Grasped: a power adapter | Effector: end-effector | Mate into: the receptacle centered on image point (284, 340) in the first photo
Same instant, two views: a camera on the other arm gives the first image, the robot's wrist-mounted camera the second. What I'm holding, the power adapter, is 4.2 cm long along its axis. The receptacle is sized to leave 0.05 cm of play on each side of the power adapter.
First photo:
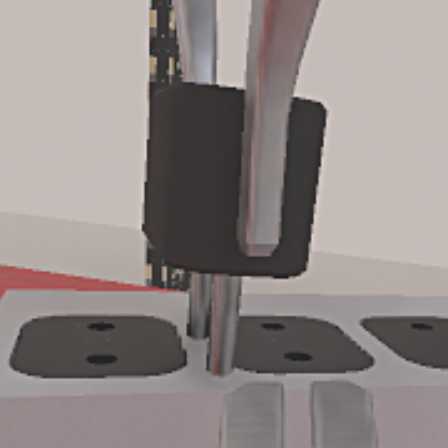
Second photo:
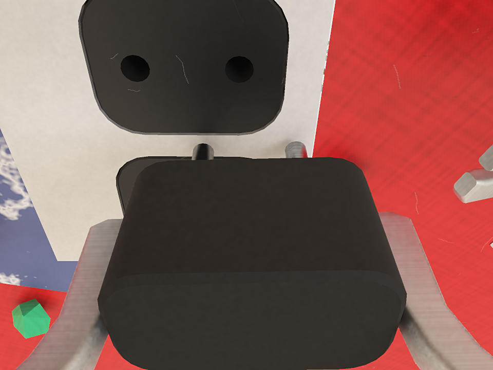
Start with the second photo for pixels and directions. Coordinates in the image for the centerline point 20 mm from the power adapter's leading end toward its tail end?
(250, 215)
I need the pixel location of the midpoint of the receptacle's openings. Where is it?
(187, 69)
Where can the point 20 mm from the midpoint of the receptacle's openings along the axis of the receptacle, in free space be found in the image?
(175, 131)
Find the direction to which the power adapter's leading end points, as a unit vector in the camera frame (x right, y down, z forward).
[0.00, -0.63, 0.78]
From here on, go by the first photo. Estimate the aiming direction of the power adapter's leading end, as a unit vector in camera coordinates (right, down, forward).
[-0.12, 0.96, 0.27]
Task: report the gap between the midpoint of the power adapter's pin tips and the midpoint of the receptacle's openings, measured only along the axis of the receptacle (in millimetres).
2
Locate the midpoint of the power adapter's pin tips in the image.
(207, 353)
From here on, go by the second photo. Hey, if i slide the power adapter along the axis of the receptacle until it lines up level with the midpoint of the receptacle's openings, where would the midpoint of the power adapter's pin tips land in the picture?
(249, 145)
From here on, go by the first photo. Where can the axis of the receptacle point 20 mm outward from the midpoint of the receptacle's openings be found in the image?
(293, 239)
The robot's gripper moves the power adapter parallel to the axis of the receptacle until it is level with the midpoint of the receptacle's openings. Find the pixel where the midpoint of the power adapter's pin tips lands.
(207, 362)
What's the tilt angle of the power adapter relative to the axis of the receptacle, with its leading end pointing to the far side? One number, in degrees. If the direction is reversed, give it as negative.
-1
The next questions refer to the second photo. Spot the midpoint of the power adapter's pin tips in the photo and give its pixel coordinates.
(249, 149)
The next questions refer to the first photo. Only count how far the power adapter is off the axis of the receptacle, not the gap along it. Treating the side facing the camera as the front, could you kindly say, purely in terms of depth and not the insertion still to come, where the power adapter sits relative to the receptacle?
In front of it
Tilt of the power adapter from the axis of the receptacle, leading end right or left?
Left
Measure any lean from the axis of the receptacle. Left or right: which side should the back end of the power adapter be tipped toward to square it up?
Left
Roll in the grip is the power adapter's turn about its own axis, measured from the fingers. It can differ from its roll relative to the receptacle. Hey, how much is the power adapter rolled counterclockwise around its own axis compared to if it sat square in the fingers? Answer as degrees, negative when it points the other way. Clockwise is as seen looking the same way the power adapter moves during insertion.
0
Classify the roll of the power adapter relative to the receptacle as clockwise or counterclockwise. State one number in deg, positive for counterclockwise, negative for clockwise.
2
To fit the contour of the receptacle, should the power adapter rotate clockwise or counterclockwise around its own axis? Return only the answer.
Clockwise
